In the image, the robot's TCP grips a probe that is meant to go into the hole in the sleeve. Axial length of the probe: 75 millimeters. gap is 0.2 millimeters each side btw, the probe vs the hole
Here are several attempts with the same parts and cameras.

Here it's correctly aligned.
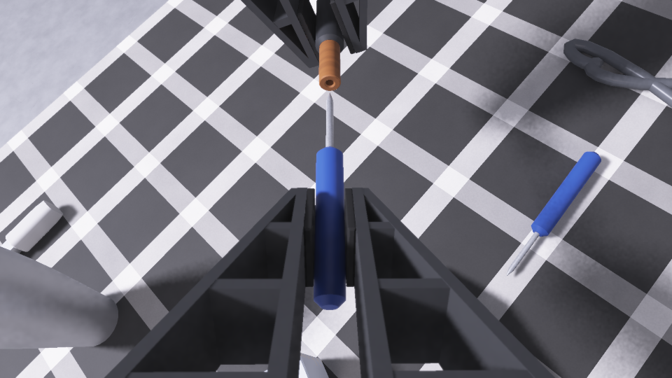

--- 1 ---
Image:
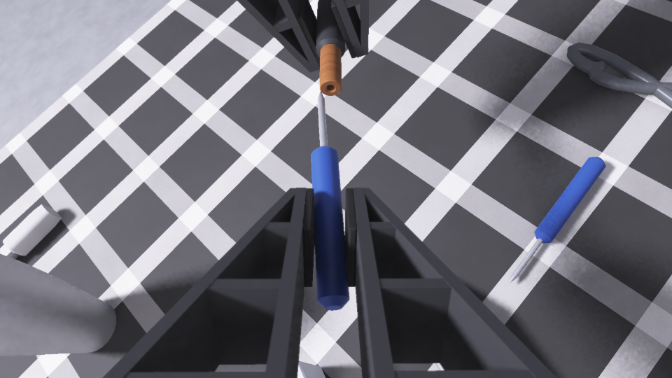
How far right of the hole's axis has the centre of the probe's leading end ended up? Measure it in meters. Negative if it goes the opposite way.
-0.0034

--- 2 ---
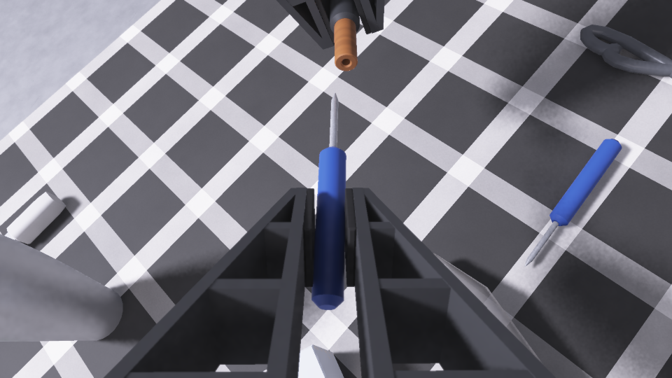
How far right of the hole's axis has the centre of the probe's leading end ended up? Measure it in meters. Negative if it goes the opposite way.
-0.0039

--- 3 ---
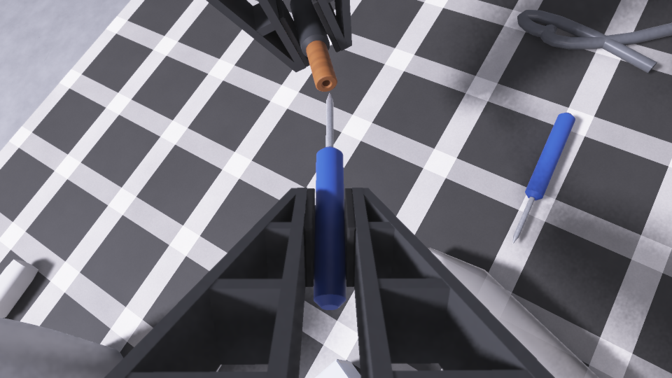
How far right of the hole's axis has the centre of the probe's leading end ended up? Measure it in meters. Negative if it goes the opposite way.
0.0002

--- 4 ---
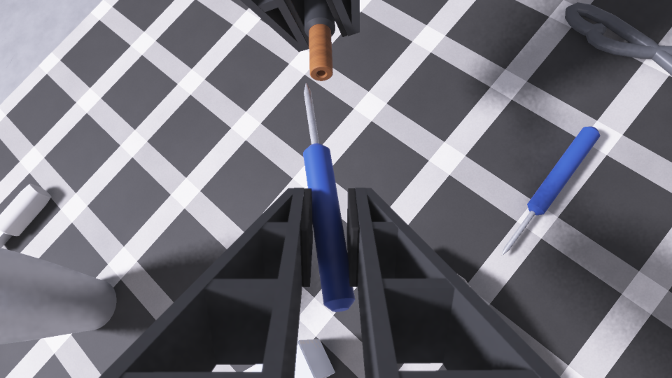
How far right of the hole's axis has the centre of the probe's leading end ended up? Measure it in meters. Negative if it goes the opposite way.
-0.0051
